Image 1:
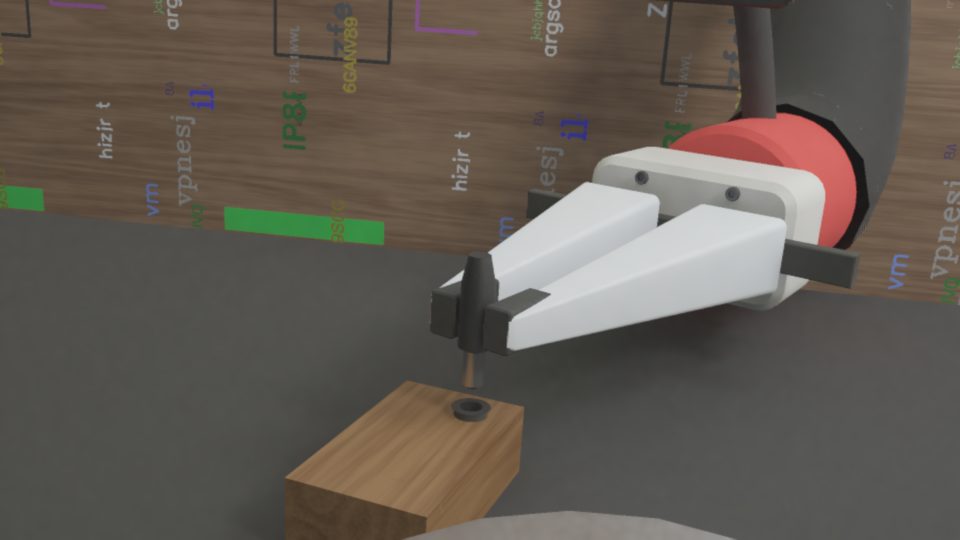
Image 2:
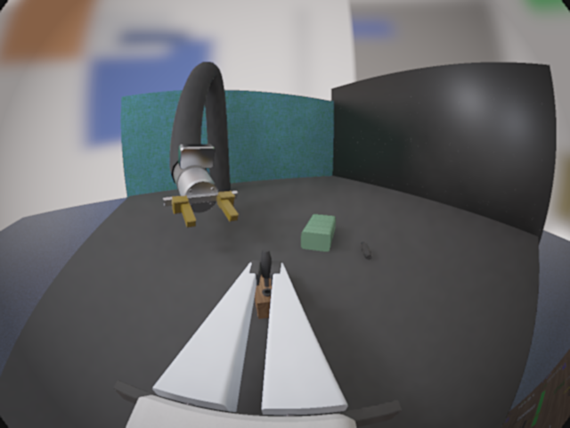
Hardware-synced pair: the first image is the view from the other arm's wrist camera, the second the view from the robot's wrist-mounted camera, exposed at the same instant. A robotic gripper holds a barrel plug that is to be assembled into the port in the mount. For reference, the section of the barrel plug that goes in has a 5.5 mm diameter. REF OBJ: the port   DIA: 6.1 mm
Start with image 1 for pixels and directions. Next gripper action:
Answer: It's lined up and straight, so slide it straight in.
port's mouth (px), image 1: [470, 406]
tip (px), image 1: [472, 386]
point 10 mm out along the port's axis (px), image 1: [473, 370]
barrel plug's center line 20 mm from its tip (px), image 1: [476, 312]
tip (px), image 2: [267, 286]
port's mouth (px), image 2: [267, 291]
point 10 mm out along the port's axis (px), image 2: [267, 282]
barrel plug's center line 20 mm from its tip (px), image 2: [266, 266]
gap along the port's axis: 6 mm
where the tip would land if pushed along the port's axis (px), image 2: [267, 291]
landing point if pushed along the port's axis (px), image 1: [470, 406]
